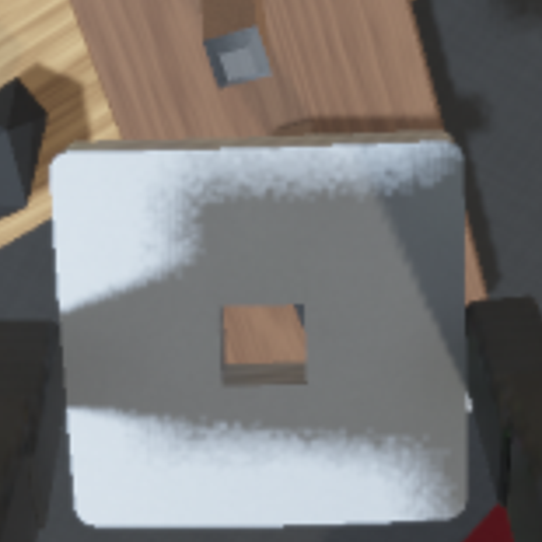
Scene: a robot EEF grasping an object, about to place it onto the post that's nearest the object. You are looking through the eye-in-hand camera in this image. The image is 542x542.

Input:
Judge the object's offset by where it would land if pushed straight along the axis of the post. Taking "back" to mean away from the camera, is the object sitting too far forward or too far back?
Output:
too far back

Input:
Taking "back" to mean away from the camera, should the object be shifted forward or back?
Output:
forward

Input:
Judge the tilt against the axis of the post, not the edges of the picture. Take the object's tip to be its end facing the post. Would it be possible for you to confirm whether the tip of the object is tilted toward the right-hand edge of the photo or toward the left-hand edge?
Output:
It is tilted toward the right-hand edge.

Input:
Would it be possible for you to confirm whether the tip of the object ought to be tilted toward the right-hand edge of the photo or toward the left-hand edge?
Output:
It ought to be tilted toward the left-hand edge.

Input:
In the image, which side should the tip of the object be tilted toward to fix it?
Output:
Left

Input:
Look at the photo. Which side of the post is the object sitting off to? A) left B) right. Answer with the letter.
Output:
B

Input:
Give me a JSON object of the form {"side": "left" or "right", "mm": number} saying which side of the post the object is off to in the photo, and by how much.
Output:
{"side": "right", "mm": 0.8}

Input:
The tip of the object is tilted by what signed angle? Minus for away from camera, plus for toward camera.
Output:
-19°

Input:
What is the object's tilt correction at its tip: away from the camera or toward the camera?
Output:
The tip needs 19° toward the camera.

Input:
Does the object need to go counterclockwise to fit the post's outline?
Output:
Yes
